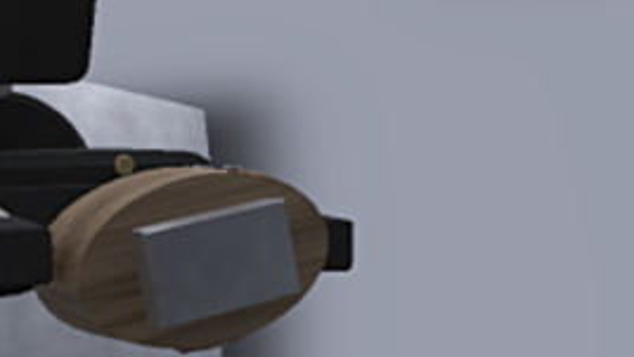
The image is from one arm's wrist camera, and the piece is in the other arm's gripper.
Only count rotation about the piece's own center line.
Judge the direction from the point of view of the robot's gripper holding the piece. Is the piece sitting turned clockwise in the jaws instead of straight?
Yes
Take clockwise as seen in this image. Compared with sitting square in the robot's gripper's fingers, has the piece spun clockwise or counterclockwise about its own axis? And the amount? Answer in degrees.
11 degrees counterclockwise
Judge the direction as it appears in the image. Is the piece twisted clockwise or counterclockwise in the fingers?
Counterclockwise
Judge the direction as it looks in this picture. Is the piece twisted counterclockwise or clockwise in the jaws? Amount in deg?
11 degrees counterclockwise
